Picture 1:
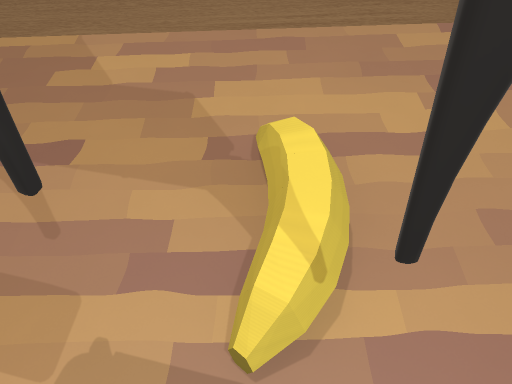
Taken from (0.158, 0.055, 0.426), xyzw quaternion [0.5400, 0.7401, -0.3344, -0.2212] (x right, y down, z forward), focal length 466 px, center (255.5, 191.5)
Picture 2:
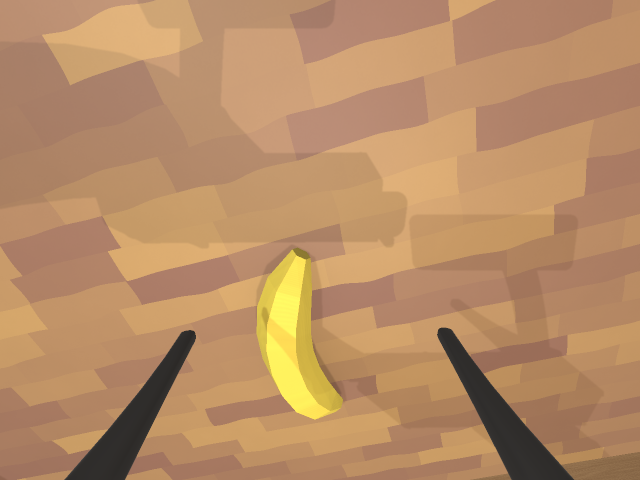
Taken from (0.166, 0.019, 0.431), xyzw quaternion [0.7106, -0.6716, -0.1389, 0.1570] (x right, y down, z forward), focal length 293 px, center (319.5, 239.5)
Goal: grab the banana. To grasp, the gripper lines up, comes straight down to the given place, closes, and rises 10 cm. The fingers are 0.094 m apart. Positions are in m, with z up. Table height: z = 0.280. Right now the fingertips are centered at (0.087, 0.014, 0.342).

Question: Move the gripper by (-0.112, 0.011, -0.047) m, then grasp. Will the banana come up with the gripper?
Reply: No

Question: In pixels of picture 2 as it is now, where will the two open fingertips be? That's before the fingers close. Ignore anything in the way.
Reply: (223, 413) and (360, 411)
